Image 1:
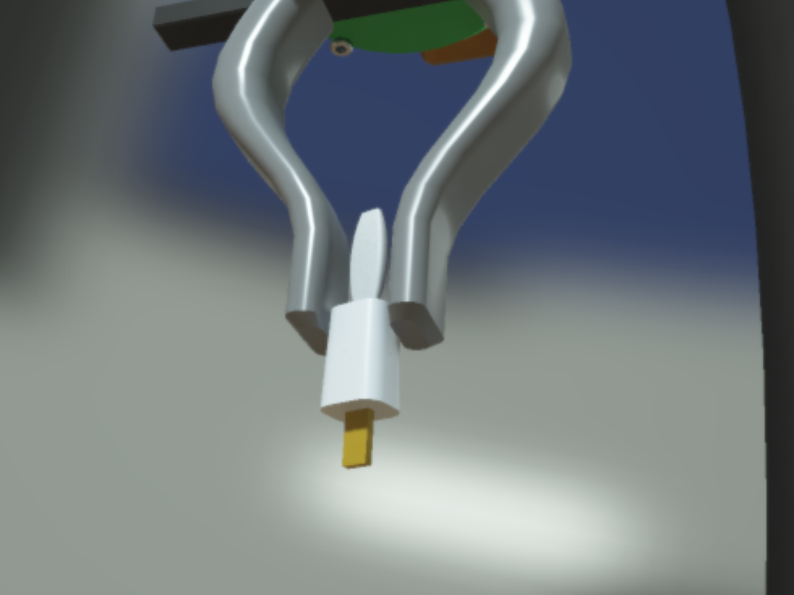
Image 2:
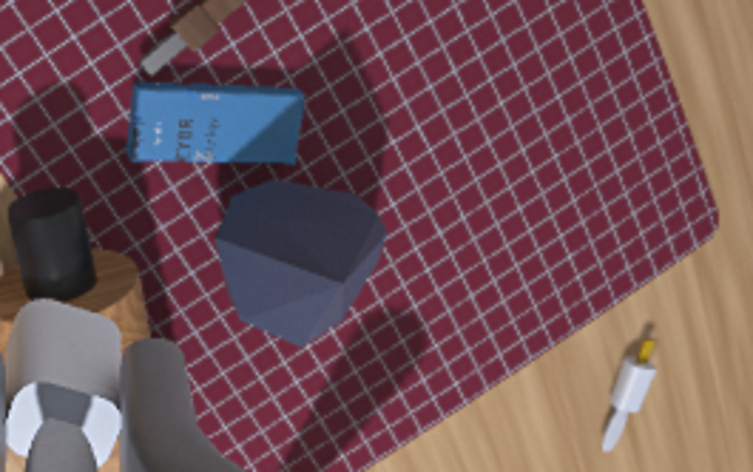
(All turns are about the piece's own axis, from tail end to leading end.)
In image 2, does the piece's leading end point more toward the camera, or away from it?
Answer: away
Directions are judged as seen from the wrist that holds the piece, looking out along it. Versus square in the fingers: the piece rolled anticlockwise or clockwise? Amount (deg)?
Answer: clockwise, 18°
